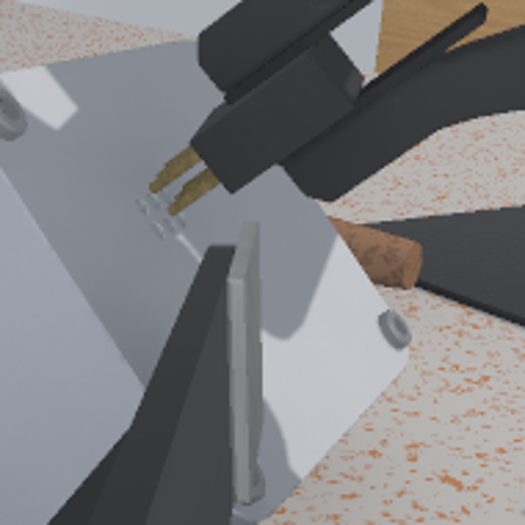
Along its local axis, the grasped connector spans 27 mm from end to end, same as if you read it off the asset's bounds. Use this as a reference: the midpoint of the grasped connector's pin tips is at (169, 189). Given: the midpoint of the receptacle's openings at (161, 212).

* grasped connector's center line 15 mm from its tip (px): (261, 122)
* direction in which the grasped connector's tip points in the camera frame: [-0.78, 0.55, 0.31]
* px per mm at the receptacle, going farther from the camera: 3.6
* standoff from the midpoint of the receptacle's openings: 0.16 cm
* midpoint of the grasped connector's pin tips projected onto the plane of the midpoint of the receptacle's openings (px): (159, 196)
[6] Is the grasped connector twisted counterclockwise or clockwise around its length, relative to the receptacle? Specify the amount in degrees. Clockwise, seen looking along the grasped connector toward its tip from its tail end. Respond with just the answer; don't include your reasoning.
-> 14.3° counterclockwise
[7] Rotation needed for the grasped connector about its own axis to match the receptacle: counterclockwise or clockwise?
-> clockwise
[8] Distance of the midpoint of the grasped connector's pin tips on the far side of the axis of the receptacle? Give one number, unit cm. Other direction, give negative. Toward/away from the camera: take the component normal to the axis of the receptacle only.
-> 0.21
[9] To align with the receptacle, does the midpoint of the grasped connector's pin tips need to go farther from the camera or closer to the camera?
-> closer
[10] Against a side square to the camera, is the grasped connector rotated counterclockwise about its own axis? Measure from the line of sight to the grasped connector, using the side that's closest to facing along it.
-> yes
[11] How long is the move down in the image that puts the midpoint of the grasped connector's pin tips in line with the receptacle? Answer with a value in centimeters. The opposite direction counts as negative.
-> 0.17
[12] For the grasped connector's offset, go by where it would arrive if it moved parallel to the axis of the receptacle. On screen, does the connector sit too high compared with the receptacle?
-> Yes
